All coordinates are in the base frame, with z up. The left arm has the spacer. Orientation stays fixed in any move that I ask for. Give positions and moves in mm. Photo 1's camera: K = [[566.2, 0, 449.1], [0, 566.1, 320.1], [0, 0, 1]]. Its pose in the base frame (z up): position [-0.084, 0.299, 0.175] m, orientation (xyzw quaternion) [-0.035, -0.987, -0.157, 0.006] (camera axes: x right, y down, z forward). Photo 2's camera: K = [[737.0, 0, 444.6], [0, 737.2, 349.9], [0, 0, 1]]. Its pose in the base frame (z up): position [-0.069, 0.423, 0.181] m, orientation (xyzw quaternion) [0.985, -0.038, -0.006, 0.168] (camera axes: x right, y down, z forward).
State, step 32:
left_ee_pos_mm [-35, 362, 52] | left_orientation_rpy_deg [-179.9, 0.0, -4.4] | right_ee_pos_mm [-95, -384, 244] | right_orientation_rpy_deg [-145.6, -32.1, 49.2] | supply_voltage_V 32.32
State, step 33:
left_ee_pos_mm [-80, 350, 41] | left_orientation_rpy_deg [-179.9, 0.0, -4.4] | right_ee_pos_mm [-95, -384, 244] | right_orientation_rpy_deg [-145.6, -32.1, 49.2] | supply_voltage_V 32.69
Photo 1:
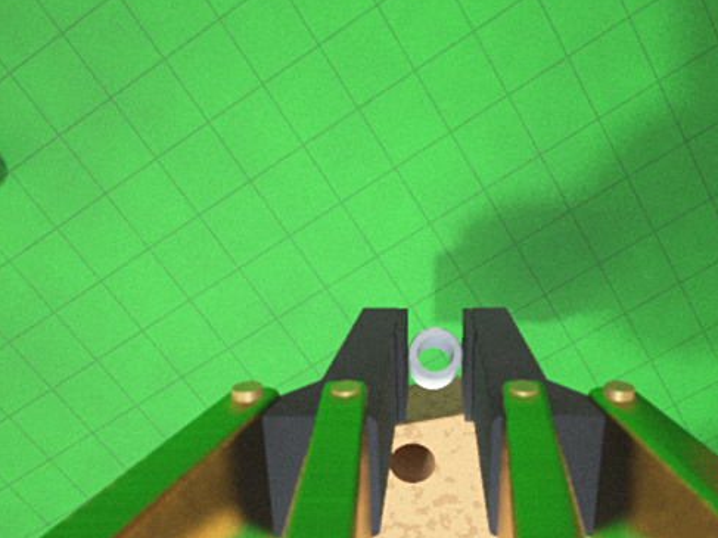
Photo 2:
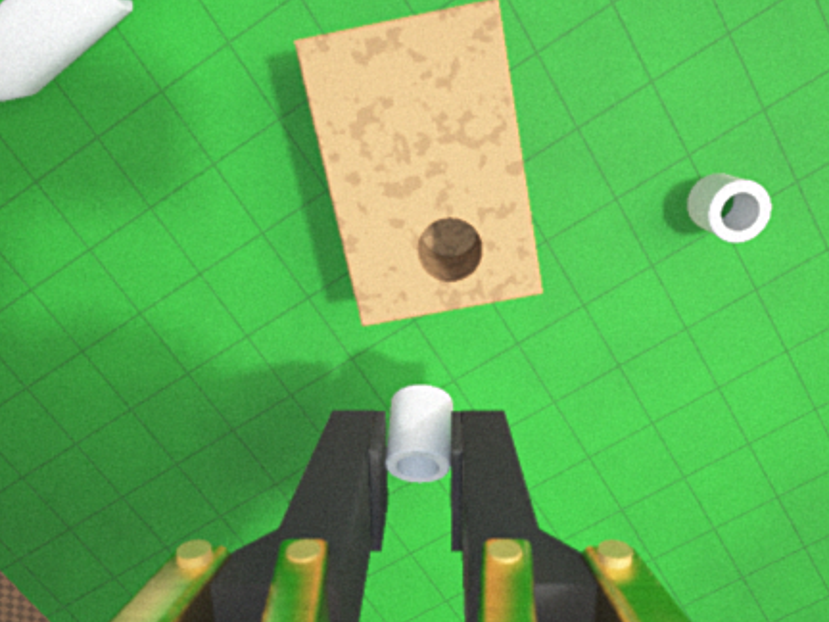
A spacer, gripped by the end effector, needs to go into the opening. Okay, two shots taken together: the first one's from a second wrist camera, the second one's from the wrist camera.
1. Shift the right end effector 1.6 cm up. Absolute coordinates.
[-95, -384, 260]

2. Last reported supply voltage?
32.69 V

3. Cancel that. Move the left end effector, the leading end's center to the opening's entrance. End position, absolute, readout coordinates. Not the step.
[-71, 383, 37]
